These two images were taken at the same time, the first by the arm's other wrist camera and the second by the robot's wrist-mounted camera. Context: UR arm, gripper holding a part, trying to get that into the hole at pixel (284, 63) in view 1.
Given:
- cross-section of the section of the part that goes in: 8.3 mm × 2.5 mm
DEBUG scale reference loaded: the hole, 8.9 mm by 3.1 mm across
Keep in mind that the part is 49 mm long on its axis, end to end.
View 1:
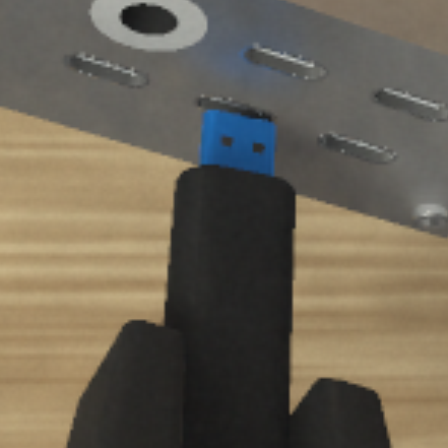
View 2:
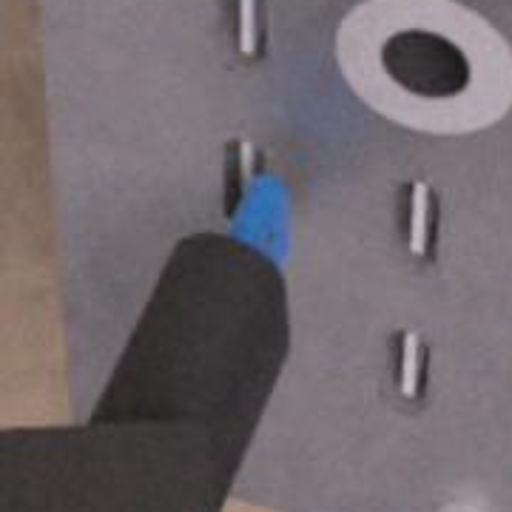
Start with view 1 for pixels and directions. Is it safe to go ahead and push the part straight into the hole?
Not yet. Swing the part's tail end 2° to the left and 5° toward the viewer, pivoting on its tip. Shift the part 4.2 mm to the right and 8.6 mm toward the viewer. Then slide it straight in.
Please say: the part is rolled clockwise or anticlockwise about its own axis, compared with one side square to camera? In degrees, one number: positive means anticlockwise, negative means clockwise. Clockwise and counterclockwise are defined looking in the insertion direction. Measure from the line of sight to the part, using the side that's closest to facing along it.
-21
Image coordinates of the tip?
(239, 118)
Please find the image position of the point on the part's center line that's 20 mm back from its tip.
(228, 310)
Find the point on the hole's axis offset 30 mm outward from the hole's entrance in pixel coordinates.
(260, 360)
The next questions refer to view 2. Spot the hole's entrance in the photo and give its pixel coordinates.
(415, 227)
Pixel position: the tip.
(271, 213)
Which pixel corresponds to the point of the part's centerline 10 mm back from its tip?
(218, 329)
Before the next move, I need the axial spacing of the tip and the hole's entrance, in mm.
2.3
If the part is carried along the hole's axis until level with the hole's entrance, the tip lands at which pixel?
(281, 189)
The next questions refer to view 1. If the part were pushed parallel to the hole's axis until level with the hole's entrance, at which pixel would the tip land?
(241, 99)
